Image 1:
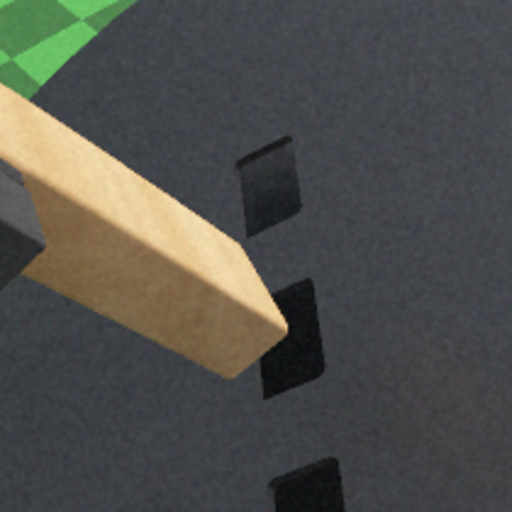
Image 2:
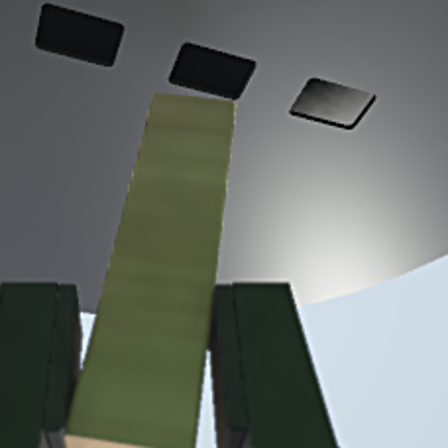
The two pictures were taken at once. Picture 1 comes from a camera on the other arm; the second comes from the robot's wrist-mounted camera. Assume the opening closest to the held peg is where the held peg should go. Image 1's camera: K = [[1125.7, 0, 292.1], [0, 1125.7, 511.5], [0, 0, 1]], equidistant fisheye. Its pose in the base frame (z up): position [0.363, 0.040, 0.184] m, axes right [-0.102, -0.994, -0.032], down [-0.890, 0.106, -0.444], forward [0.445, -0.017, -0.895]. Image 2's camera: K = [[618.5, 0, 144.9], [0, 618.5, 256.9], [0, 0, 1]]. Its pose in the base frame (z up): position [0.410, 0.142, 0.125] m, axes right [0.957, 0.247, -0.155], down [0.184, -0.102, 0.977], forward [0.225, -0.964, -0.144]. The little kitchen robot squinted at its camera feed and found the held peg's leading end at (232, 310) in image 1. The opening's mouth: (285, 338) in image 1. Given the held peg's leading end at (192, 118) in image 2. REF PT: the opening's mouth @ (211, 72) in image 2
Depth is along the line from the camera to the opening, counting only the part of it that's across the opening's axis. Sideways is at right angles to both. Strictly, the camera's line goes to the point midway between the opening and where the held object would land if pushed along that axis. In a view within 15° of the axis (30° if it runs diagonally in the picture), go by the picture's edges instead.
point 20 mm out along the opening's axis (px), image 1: (189, 256)
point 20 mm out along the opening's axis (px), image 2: (218, 145)
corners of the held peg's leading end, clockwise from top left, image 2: (152, 92), (237, 100), (231, 142), (151, 134)
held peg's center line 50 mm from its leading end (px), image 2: (146, 366)
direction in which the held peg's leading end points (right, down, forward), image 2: [0.16, -0.76, 0.63]
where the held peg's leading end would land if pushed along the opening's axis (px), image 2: (190, 70)
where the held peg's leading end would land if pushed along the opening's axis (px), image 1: (295, 362)
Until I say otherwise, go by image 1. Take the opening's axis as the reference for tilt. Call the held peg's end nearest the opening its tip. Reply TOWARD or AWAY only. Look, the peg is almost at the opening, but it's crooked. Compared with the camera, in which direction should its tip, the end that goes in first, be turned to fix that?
TOWARD
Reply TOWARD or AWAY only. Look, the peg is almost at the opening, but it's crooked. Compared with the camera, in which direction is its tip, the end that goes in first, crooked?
AWAY
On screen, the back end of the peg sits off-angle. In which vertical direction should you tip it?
Up
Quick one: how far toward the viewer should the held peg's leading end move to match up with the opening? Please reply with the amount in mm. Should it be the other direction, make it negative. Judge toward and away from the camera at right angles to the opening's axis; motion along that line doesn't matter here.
-3.8
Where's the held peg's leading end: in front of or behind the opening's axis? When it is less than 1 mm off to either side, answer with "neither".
in front
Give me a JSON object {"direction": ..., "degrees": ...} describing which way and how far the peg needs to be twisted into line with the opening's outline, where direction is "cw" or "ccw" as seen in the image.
{"direction": "cw", "degrees": 16.9}
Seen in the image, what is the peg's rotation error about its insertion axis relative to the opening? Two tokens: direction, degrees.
anticlockwise 16.9
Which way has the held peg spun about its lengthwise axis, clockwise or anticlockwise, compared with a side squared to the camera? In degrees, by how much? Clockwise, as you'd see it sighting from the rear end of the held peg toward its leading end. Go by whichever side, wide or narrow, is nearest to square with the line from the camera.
clockwise, 23.4°
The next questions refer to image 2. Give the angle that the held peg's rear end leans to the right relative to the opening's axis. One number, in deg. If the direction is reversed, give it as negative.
-8.2
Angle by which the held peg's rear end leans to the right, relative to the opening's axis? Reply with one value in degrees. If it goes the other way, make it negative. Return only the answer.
-8.2
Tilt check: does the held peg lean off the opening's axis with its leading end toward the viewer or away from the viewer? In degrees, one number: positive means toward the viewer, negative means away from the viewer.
-4.0
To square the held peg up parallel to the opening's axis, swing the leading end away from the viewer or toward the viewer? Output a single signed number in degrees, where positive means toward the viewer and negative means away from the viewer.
4.0
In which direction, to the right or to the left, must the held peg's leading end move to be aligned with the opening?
right
